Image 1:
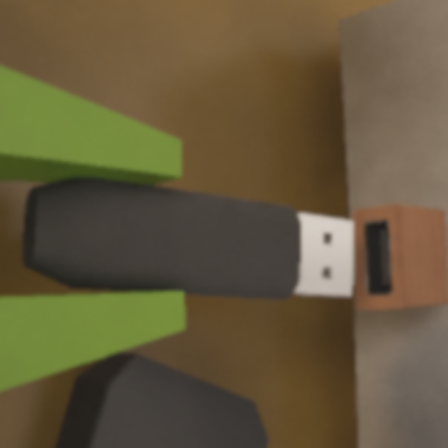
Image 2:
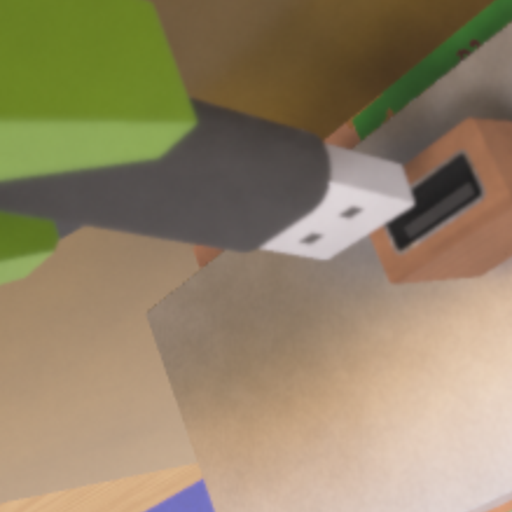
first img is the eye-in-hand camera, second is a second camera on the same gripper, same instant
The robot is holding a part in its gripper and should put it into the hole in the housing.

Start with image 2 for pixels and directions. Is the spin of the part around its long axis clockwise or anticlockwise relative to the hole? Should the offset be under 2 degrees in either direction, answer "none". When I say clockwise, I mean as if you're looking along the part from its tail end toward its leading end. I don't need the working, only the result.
none
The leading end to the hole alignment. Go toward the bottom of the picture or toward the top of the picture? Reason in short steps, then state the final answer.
Leading end at [363, 213], hole at [430, 203]
Gap along the axis ≈ 10.7 mm
Pushed straight in, it lands at [431, 212]
Its miss has a component of 8.8 px toward the bottom of the picture
Scale that way ≈ 9.64 px/mm
Offset = 8.8 / 9.64 = 0.9 mm
Final answer: Up
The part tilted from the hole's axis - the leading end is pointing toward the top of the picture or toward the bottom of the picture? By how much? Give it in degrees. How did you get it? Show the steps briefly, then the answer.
Leading end at [363, 213]
20 mm back along its center line: [212, 179]
If it were straight, that would be at [209, 216]
The difference has a component of 37.0 px toward the top of the picture
At about 11.79 px/mm, that's 37.0 / 11.79 = 3.1 mm
Its tail end leans asin(3.1 / 20) = 9° that way, so its leading end points toward the bottom of the picture
Final answer: Down, 9 degrees
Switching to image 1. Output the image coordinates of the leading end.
[343, 259]
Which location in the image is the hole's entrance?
[378, 257]
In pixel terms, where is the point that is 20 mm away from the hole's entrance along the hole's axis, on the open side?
[301, 256]
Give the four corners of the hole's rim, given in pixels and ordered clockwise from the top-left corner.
[364, 223], [388, 220], [391, 293], [368, 294]
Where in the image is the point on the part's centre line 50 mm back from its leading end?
[42, 228]
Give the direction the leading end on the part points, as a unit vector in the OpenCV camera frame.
[0.78, 0.06, 0.62]
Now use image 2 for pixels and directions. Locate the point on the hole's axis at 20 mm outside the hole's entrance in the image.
[296, 204]
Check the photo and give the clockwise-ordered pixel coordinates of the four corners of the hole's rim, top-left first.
[380, 211], [463, 151], [484, 194], [398, 253]
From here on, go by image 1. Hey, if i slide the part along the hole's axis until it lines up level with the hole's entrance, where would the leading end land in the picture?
[382, 259]
